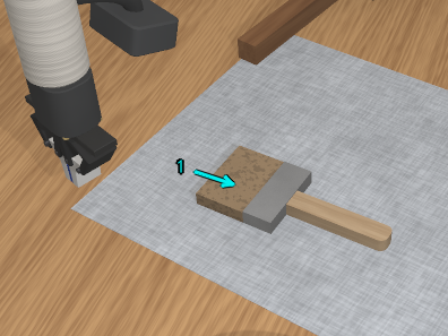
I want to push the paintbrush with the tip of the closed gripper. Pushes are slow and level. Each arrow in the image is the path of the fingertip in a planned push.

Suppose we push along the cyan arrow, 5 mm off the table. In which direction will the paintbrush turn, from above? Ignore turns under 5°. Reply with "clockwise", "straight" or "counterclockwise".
straight
